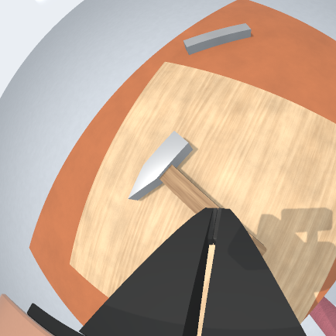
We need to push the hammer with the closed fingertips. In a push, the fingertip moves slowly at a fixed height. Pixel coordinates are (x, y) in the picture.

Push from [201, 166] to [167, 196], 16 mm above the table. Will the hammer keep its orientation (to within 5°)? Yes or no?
No
